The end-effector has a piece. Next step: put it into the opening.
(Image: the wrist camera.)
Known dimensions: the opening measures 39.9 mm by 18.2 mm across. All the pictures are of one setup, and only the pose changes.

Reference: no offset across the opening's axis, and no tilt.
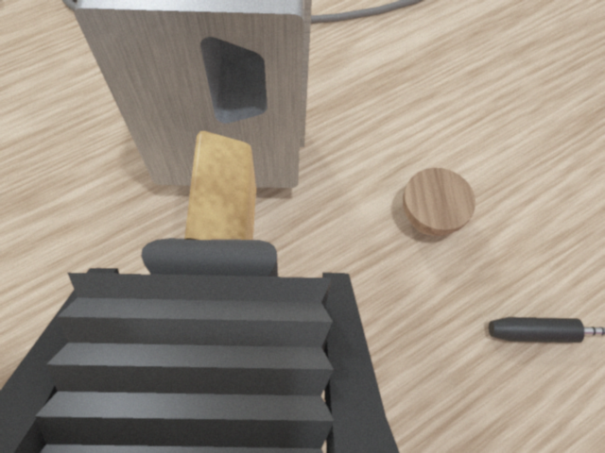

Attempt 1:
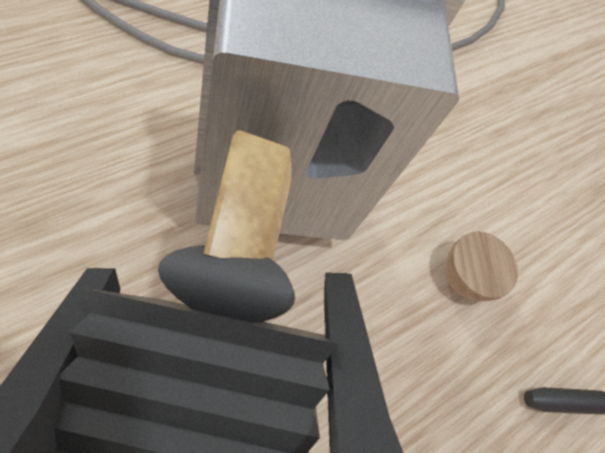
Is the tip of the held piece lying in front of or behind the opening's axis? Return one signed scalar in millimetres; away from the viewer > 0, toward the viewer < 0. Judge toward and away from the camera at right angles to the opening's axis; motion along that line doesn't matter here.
-6.1

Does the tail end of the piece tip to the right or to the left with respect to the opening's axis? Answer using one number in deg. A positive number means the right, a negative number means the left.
-12

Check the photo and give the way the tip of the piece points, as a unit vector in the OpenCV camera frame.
[0.21, -0.96, 0.17]

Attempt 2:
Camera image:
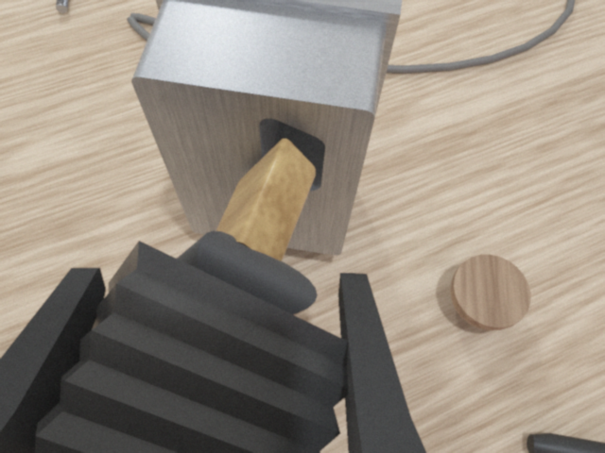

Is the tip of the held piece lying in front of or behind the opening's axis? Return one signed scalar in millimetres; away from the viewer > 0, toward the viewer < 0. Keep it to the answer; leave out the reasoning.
-0.6

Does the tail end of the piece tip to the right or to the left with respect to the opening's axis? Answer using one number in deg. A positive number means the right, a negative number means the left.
-10

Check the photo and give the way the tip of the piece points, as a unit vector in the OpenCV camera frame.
[0.33, -0.86, 0.40]

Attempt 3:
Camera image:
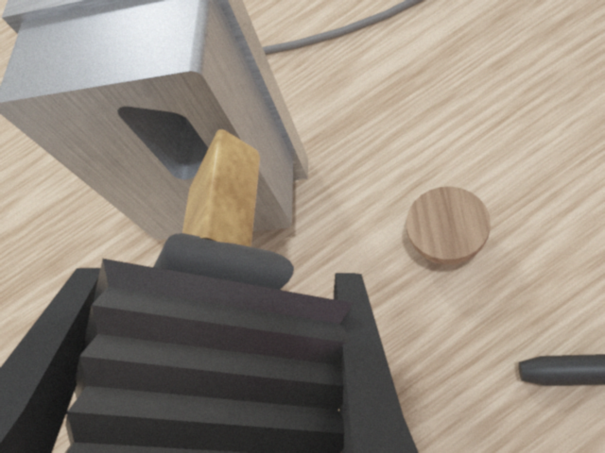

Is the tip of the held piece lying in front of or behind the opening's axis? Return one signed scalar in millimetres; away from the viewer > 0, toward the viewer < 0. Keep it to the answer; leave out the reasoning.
-7.0

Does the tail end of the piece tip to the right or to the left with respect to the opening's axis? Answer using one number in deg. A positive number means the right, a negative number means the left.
-2

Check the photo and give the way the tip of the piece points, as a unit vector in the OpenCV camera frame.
[0.05, -0.91, 0.42]

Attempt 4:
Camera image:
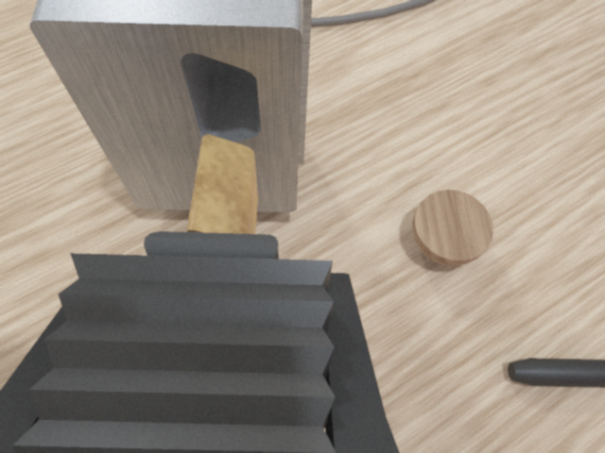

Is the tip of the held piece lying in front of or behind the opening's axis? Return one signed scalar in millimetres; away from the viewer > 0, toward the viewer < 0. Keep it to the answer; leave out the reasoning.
17.9

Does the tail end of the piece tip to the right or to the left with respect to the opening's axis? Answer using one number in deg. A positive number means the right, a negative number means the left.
-2

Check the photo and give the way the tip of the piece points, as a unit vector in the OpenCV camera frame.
[0.02, -0.85, 0.53]

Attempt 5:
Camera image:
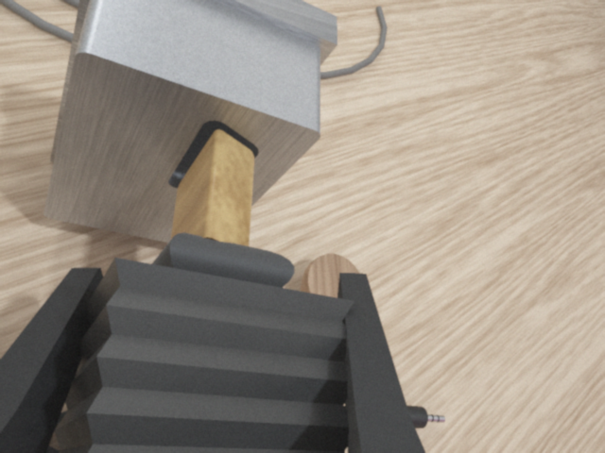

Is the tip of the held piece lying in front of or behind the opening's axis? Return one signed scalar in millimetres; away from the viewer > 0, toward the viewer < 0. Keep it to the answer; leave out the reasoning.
-0.7

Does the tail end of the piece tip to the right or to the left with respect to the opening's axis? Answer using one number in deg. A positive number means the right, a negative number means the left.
0

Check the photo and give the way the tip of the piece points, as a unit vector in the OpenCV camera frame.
[0.01, -0.90, 0.43]

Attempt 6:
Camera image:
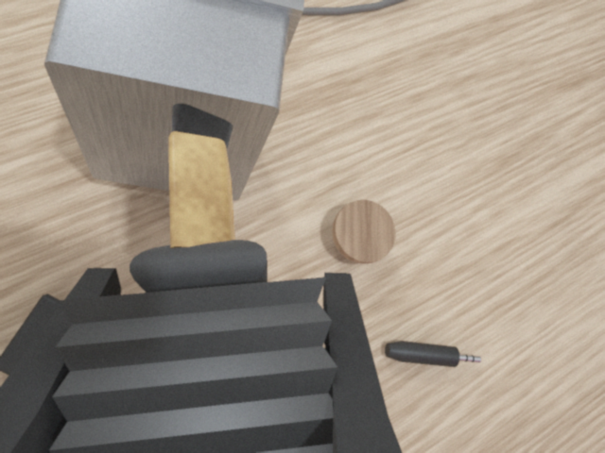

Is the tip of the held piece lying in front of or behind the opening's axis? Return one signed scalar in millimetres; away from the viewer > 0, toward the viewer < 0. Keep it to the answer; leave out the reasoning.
-15.9

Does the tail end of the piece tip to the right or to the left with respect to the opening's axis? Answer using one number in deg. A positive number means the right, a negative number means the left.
9

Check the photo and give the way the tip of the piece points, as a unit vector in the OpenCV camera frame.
[-0.11, -0.93, 0.34]

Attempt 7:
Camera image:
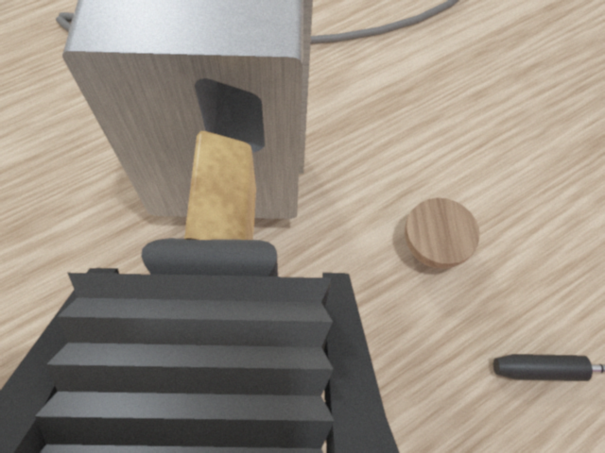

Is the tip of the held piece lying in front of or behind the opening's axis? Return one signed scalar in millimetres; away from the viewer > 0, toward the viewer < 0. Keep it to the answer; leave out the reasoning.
-0.3

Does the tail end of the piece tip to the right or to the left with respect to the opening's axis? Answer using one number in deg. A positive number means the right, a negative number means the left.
0

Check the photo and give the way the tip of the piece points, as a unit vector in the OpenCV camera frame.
[0.01, -0.90, 0.43]
